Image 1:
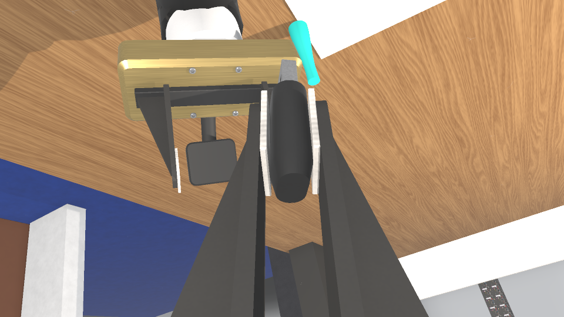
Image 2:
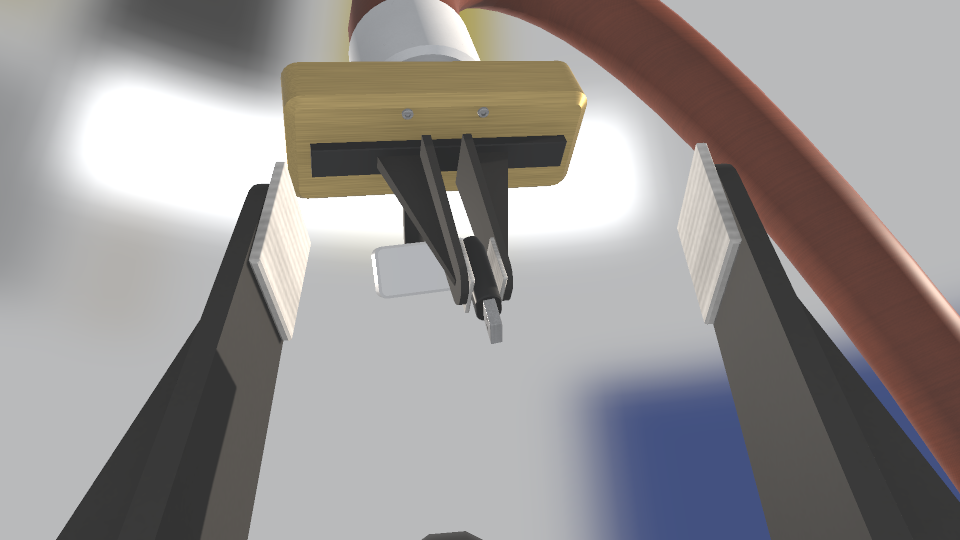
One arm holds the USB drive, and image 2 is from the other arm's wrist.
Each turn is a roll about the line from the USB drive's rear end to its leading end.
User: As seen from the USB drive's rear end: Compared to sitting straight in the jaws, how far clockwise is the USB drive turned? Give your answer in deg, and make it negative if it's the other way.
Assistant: 10
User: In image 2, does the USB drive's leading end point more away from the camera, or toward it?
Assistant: Toward
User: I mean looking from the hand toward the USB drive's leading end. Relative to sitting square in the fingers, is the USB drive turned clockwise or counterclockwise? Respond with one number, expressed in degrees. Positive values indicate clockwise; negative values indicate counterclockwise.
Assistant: 10
